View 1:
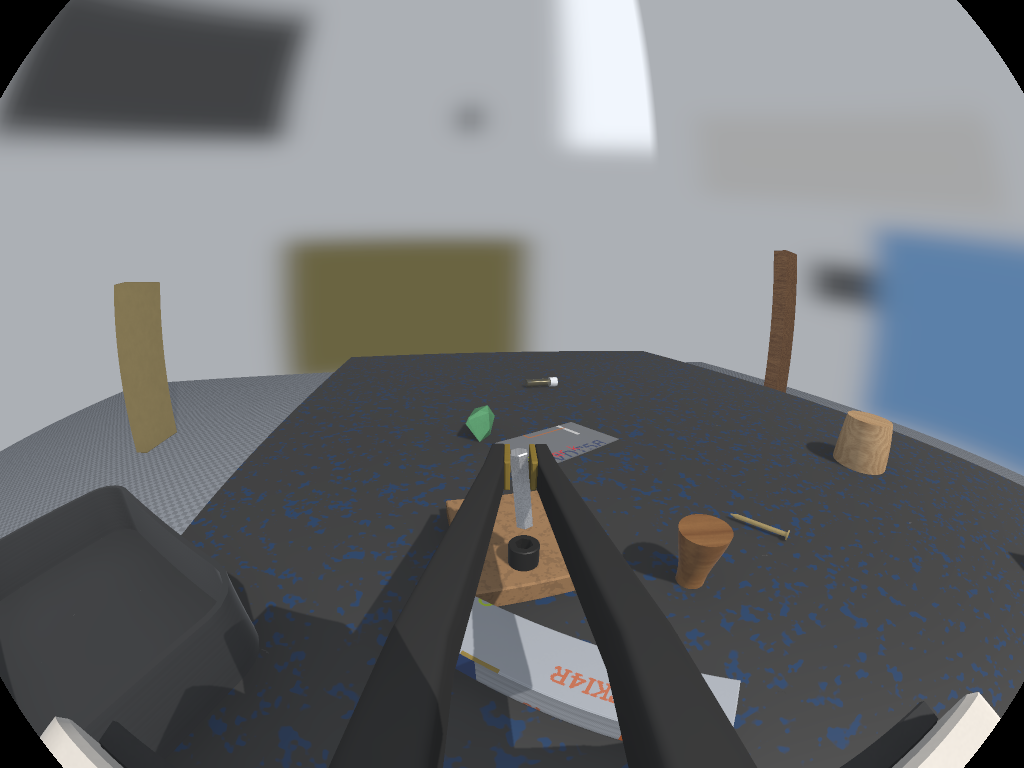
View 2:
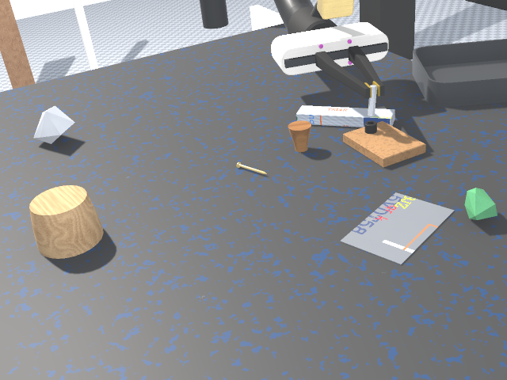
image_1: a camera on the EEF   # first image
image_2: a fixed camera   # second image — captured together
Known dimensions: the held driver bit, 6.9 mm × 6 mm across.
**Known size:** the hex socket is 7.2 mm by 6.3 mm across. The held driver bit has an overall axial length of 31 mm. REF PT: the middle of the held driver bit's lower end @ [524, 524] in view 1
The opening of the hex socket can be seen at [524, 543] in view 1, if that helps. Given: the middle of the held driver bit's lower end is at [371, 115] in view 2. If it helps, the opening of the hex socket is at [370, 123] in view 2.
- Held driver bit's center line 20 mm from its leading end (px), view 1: [520, 479]
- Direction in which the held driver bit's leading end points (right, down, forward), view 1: [0.08, 0.96, 0.26]
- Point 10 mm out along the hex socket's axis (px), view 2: [370, 113]
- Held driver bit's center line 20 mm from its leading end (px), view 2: [372, 96]
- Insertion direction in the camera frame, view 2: [0.11, 0.85, 0.52]
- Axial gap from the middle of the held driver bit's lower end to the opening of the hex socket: 9 mm
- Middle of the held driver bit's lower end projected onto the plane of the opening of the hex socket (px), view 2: [371, 123]
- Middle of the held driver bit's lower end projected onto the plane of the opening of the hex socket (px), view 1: [523, 542]
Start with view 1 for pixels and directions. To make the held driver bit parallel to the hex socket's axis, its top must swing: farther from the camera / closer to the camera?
Farther
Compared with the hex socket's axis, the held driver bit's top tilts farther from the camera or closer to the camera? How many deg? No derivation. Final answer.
2 degrees closer
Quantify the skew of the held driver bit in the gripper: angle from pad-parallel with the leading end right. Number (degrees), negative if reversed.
6
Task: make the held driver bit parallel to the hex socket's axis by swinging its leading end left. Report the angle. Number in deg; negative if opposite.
6
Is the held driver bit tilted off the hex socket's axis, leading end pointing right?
Yes
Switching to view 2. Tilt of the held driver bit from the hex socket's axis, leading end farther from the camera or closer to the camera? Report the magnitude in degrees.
3 degrees closer
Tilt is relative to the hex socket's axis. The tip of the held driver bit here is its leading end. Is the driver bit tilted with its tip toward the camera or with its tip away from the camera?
It's tilted 3° with its tip toward the camera.
